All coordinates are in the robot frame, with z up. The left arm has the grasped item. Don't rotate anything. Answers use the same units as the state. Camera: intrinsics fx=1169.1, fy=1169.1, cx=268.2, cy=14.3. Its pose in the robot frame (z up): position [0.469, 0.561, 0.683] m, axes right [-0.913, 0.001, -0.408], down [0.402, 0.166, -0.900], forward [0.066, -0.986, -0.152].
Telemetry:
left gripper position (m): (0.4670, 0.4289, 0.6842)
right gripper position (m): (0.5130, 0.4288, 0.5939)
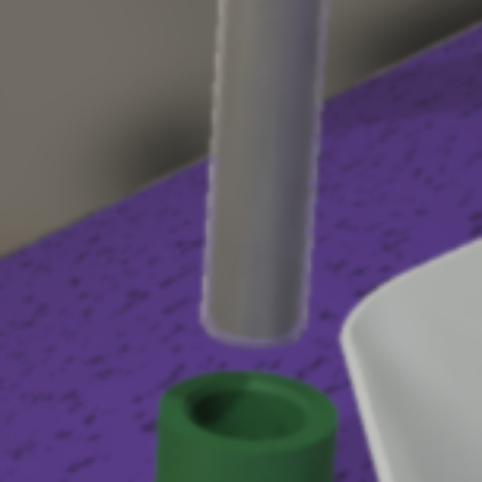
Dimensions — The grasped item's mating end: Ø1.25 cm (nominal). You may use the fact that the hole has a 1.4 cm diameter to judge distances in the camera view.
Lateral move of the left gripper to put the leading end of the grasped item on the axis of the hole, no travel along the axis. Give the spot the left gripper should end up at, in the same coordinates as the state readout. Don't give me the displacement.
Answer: (0.4670, 0.4289, 0.6842)

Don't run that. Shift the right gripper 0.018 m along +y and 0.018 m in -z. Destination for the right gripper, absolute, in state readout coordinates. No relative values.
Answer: (0.5130, 0.4468, 0.5759)
